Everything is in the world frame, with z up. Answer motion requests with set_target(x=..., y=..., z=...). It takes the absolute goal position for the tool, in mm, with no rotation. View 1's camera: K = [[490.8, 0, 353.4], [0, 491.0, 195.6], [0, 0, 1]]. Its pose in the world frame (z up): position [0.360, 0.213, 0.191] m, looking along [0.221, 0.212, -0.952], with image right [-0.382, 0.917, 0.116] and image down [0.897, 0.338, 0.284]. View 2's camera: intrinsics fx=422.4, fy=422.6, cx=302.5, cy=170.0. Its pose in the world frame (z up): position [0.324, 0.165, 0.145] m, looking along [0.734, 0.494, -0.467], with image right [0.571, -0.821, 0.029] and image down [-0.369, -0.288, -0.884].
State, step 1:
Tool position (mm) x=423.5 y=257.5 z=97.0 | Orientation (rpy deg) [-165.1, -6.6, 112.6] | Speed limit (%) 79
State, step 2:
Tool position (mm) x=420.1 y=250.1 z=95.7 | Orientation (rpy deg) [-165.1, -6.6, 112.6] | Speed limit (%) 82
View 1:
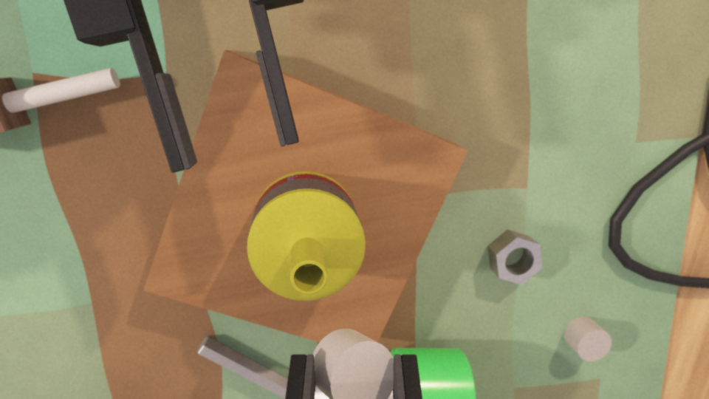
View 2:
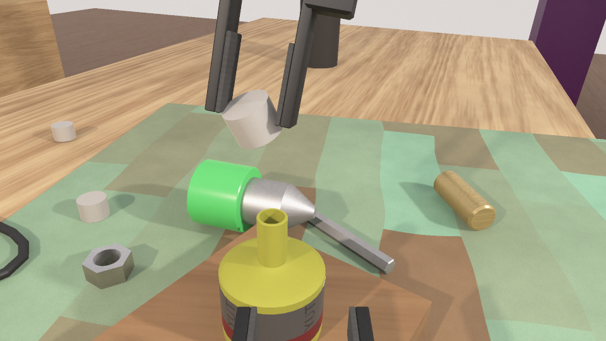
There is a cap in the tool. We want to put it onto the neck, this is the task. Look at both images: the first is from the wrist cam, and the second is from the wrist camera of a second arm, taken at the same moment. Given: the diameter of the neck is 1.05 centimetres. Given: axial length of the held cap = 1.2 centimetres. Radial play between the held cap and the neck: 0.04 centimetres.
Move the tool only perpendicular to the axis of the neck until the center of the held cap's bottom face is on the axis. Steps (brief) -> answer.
Now at x=420.1 y=250.1 z=95.7
Move by x=-7.3 y=-10.5 z=0.0
x: 420.1 - 7.3 = 412.8
y: 250.1 - 10.5 = 239.6
z: 95.7 + 0.0 = 95.7
Answer: set_target(x=412.8, y=239.6, z=95.7)
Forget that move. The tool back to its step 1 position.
set_target(x=423.5, y=257.5, z=97.0)
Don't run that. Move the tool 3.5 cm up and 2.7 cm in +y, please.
set_target(x=420.1, y=277.1, z=130.7)
